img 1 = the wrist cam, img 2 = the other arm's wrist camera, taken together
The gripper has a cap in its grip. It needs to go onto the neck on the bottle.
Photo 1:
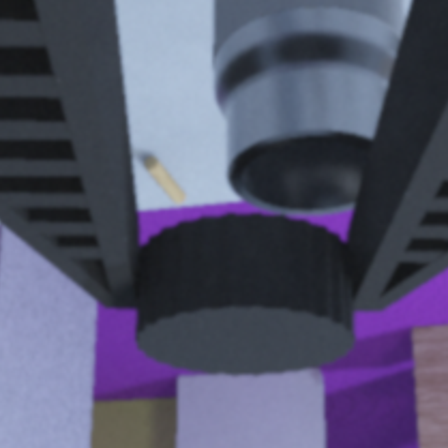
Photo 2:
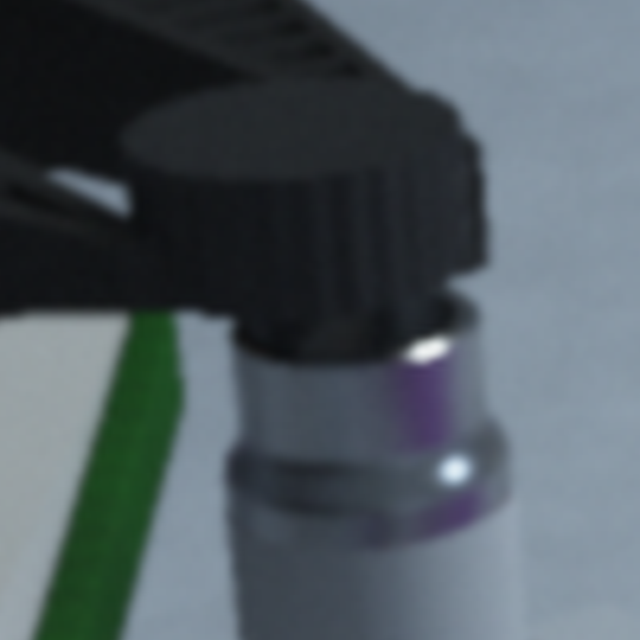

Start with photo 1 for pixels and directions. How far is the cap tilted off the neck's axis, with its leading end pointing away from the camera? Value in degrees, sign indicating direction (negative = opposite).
-1

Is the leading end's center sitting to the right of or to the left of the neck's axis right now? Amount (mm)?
left, 9.6 mm

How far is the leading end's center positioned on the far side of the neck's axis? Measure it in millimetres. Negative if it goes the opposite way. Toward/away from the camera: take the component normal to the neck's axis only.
5.6

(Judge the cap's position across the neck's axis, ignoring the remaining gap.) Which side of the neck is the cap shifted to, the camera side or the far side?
The far side, 5.6 mm.
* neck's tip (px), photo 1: (312, 178)
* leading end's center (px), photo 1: (244, 258)
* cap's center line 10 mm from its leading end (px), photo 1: (244, 325)
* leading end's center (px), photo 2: (303, 263)
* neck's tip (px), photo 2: (354, 318)
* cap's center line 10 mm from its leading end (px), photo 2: (294, 157)
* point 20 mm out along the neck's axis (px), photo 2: (336, 113)
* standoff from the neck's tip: 9.4 mm
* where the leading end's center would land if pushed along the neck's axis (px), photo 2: (313, 360)
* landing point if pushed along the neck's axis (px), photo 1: (244, 199)
